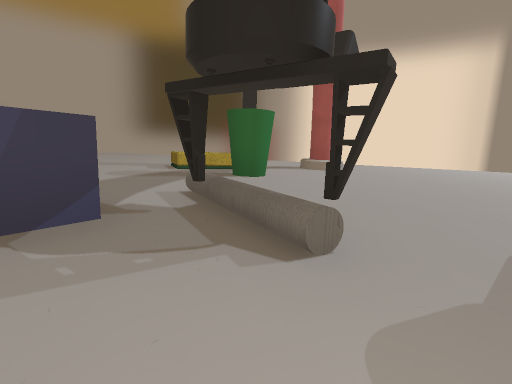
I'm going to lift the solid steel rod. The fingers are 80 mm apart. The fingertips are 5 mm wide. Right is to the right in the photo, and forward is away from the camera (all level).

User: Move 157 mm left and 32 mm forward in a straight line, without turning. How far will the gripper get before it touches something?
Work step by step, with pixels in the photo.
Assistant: Path of the gripper's tip: [254, 188] to [14, 173]
Height above the table: 18 mm to 18 mm
After 15 mm, a finger hits the solid steel rod at [291, 196].
Answer: About 15 mm
